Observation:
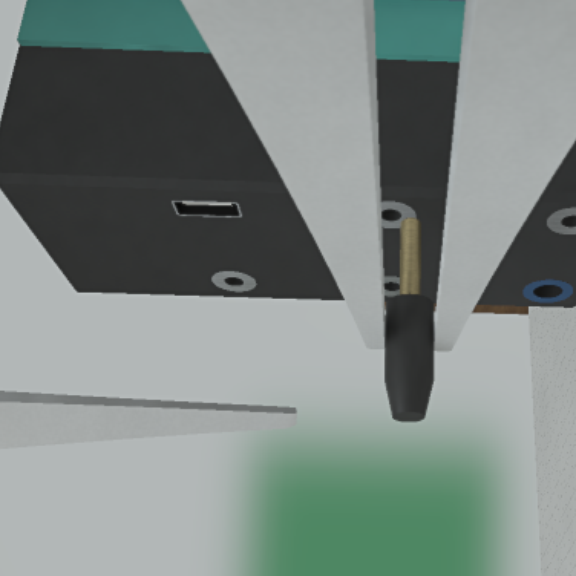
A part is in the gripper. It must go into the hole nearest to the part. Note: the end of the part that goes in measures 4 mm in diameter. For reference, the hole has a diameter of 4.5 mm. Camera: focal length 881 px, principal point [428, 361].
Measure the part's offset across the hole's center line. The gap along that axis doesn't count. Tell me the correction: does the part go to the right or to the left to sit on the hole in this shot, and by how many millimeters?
To the left, 4 millimeters
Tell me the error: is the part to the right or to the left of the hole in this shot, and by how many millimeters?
To the right, 4 millimeters
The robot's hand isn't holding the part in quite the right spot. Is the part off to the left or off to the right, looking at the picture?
It's off to the right.
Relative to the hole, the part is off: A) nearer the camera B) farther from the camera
A
